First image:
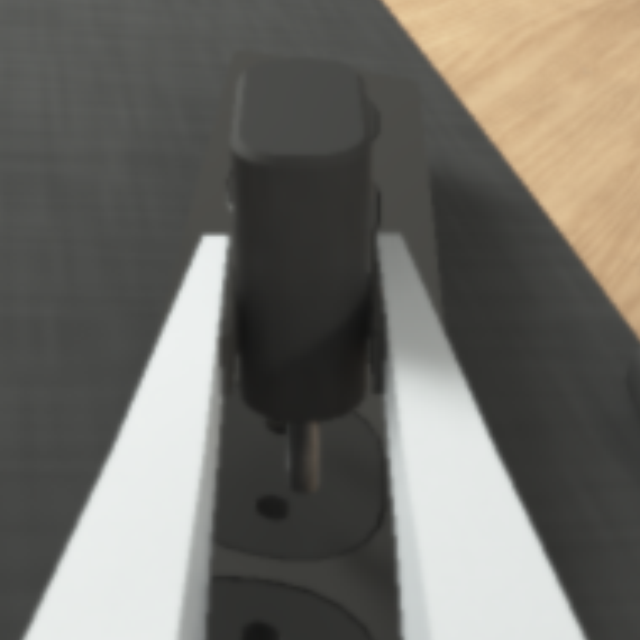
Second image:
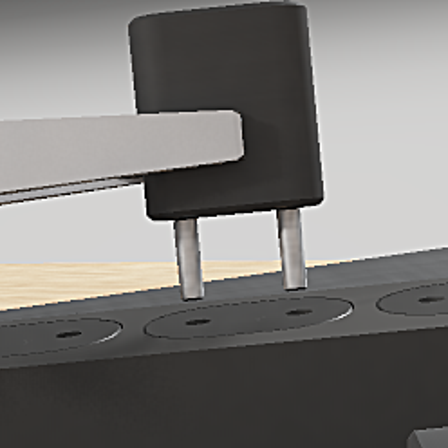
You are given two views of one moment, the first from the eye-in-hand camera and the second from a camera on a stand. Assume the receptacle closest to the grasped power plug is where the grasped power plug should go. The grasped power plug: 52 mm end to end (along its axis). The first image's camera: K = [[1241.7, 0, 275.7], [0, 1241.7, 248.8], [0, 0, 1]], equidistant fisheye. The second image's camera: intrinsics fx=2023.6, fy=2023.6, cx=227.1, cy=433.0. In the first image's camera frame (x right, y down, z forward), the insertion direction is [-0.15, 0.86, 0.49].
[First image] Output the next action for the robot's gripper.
Swing the grasped power plug's rear end 10° right, pivoting on its tip. Turn it 3° clockwise, as seen from its rear end. Shift the grasped power plug 3.0 mm left. Then push it straight in.
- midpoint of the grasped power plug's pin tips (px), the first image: [303, 442]
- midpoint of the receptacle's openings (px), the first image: [277, 464]
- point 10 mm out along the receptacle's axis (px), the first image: [288, 409]
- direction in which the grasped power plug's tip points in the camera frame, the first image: [0.02, 0.87, 0.49]
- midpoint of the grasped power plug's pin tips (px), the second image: [244, 295]
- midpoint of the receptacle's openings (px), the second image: [248, 317]
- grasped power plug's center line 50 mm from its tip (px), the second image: [217, 22]
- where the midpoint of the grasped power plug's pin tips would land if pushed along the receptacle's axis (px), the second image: [246, 320]
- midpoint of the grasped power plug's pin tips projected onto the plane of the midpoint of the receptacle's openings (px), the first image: [298, 467]

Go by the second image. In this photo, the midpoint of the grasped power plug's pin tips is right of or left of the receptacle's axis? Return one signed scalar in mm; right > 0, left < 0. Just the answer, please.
-0.3

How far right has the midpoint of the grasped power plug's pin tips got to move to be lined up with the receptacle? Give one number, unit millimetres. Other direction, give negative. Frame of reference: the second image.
+0.3
